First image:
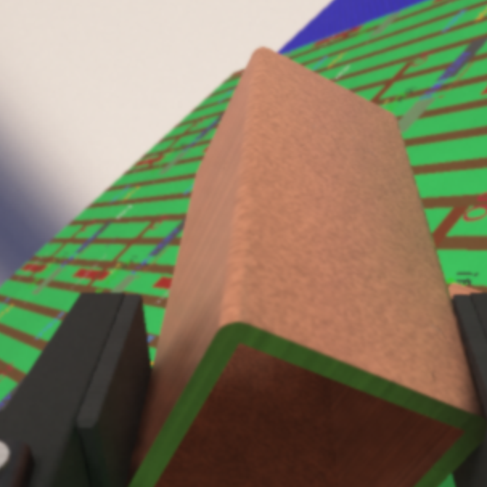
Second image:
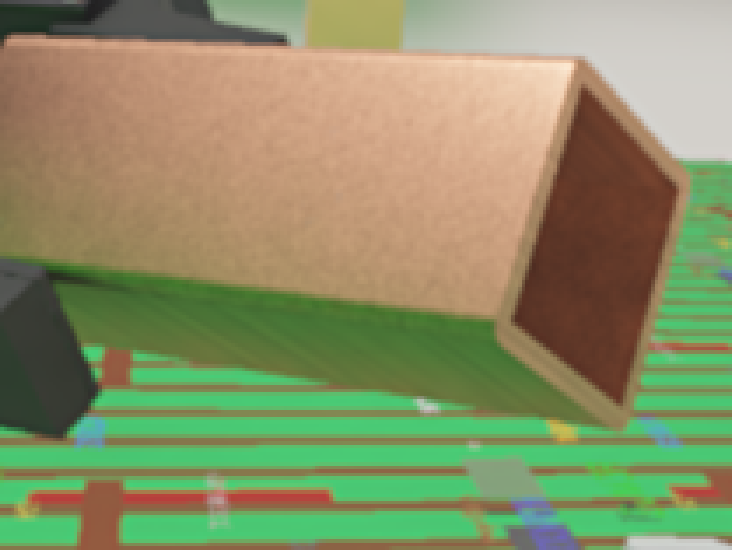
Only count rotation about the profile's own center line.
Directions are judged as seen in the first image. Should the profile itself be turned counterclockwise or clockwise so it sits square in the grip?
counterclockwise
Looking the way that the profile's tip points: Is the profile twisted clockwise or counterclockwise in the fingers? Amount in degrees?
clockwise, 27°
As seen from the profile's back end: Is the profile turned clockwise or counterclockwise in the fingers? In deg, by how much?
clockwise, 27°
